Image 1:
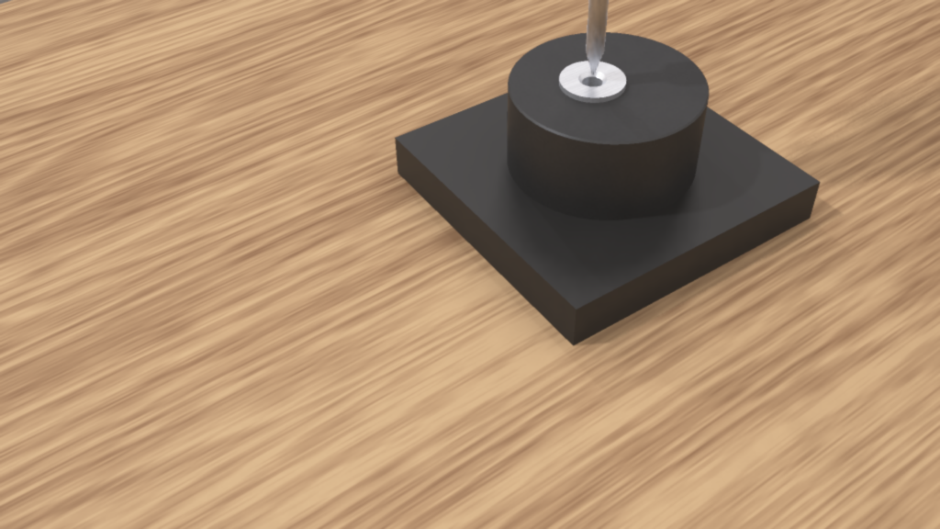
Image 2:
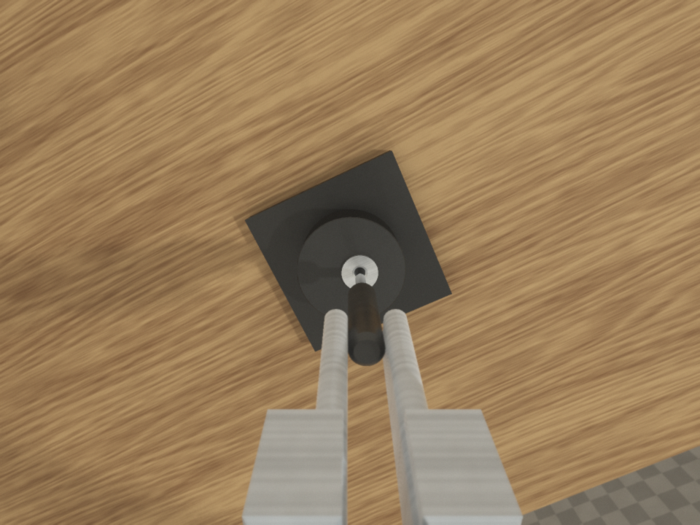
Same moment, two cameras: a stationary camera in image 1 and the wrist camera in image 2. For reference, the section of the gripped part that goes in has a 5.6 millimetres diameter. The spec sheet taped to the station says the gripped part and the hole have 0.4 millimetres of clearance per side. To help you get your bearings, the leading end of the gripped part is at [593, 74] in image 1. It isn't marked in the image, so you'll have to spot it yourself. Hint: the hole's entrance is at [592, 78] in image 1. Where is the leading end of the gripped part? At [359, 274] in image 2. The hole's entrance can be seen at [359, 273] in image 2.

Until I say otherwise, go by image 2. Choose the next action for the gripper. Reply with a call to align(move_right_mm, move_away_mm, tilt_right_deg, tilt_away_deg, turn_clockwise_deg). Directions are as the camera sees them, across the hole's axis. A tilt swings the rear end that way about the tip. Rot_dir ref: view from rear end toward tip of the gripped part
align(0.0, 0.0, 0, 0, 0)
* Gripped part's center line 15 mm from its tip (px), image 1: [596, 30]
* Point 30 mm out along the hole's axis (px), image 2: [361, 291]
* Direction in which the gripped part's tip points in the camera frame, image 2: [0.00, -0.27, 0.96]
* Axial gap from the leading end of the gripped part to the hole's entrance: 1.7 mm
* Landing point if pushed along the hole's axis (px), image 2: [359, 273]
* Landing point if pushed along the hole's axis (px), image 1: [592, 78]
